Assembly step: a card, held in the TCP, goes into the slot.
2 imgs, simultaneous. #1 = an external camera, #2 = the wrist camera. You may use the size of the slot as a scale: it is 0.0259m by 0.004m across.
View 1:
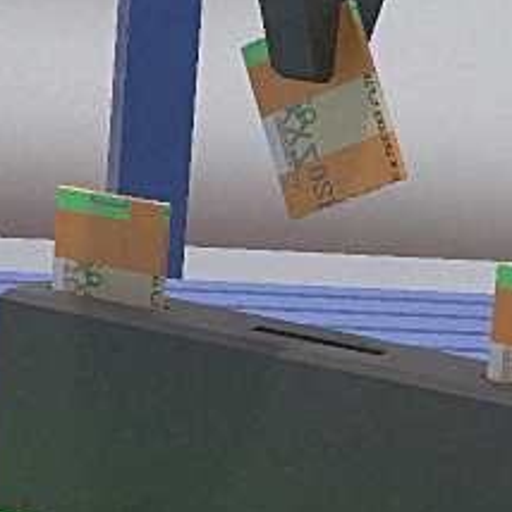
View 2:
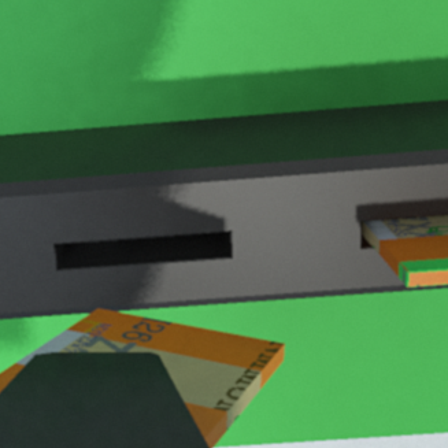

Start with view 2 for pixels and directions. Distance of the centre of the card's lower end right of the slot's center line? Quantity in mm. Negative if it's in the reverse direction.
4.9
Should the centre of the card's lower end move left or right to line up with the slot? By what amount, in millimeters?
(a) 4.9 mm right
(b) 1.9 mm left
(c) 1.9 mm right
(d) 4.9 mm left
d
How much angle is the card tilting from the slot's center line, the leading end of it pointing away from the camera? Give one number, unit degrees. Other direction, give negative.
4
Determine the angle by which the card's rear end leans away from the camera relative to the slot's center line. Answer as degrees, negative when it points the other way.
-4
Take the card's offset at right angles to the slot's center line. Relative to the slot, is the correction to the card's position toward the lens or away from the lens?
Toward the lens
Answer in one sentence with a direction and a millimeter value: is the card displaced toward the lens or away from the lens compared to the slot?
It is displaced 2.2 mm away from the lens.
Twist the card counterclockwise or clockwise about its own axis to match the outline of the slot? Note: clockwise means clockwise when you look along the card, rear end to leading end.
counterclockwise
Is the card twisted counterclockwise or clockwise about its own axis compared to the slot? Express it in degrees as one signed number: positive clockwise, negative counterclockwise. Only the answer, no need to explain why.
5
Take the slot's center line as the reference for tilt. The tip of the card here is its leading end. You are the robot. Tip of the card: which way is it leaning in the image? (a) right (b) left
a
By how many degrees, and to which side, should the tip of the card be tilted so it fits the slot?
26° to the left
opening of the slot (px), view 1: x=317, y=340
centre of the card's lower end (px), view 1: x=348, y=199
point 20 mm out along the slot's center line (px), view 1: x=326, y=227
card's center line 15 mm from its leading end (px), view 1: x=323, y=116
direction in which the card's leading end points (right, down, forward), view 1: [0.27, 0.95, -0.13]
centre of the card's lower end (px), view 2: x=187, y=332
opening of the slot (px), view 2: x=143, y=251
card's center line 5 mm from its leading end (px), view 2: x=170, y=347
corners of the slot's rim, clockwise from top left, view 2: x=54, y=244, x=230, y=231, x=231, y=257, x=57, y=270
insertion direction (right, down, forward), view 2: [0.01, -0.33, 0.94]
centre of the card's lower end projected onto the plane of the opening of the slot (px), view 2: x=177, y=262
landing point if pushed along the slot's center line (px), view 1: x=336, y=347
